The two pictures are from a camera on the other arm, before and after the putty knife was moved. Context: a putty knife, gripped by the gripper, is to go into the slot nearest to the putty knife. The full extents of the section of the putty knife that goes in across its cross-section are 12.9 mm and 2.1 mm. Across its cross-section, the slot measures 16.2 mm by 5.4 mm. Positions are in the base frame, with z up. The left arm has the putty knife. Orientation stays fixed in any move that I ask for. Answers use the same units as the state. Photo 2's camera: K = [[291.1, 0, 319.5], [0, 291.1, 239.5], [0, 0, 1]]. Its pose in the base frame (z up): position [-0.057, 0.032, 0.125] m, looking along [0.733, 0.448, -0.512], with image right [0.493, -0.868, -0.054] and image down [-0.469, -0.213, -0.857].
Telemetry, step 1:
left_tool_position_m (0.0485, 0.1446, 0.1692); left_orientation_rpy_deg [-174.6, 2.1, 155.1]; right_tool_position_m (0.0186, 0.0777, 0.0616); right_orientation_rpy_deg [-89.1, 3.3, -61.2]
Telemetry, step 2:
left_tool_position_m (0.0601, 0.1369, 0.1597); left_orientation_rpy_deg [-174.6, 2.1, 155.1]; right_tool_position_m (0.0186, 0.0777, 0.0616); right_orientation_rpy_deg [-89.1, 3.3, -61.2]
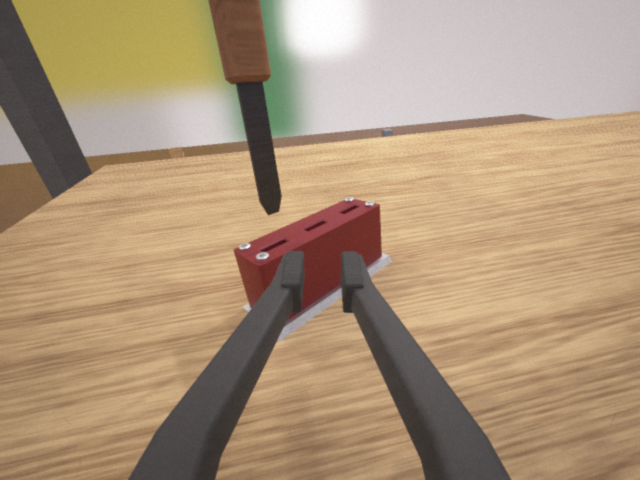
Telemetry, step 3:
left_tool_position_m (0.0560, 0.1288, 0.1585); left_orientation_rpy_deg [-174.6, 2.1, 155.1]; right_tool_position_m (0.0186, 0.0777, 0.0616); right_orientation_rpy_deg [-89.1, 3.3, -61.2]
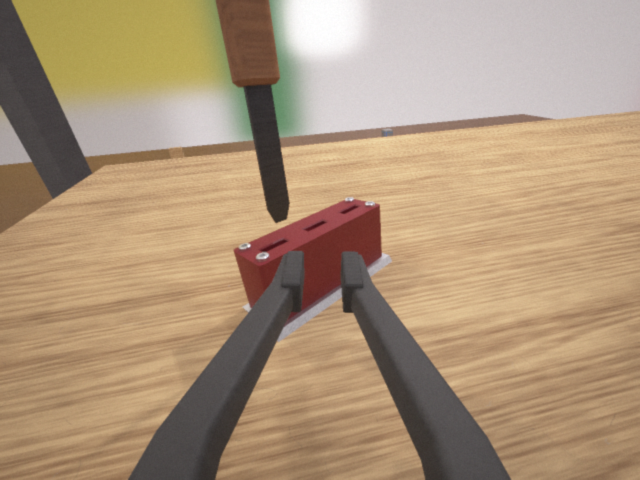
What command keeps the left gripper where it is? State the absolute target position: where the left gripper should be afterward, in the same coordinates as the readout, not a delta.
(0.0560, 0.1288, 0.1585)
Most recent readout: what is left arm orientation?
[-174.6, 2.1, 155.1]
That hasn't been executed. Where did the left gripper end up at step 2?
(0.0601, 0.1369, 0.1597)
